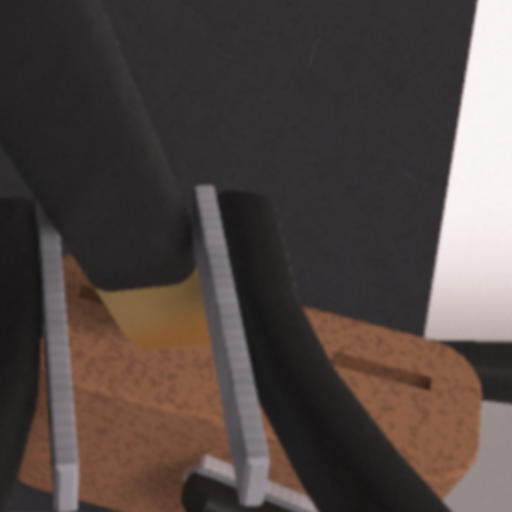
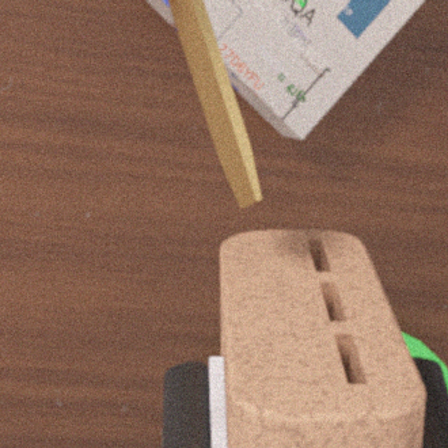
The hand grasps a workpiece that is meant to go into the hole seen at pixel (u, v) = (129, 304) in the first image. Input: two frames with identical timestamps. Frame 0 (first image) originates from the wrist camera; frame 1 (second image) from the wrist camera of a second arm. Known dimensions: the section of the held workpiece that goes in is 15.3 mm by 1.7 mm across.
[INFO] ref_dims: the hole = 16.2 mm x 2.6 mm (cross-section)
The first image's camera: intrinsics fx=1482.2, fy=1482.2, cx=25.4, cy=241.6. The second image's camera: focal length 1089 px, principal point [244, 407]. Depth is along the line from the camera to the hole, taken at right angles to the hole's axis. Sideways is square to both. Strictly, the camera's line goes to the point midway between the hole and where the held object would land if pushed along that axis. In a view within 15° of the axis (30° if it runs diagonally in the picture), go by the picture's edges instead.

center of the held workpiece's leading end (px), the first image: [188, 343]
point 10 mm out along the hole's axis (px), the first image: [142, 269]
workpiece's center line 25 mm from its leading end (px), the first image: [159, 288]
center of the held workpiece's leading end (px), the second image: [250, 204]
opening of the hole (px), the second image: [318, 255]
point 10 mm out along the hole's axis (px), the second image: [320, 197]
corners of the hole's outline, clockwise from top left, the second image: [306, 239], [321, 239], [331, 271], [315, 272]
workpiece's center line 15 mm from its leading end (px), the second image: [220, 110]
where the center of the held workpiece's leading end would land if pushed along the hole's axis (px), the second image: [250, 274]
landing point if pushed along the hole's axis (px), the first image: [171, 381]
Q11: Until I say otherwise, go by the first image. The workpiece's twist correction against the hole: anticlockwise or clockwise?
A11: The twist correction is clockwise.
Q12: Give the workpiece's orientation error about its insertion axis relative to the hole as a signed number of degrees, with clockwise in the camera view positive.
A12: -13°
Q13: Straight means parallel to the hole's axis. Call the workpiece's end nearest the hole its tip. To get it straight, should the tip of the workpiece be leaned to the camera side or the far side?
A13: Lean it 21° to the camera side.
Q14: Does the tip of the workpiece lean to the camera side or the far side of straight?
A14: It leans to the far side, by 21°.
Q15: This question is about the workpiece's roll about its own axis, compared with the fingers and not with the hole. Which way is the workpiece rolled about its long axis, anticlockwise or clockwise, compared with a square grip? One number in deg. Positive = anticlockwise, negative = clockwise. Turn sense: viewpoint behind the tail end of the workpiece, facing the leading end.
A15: -1
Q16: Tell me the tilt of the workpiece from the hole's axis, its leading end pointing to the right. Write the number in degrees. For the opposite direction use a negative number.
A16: 16
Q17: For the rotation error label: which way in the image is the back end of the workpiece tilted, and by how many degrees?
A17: Left, 16°
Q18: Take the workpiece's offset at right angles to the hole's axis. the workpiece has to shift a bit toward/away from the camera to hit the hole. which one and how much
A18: away, 10 mm
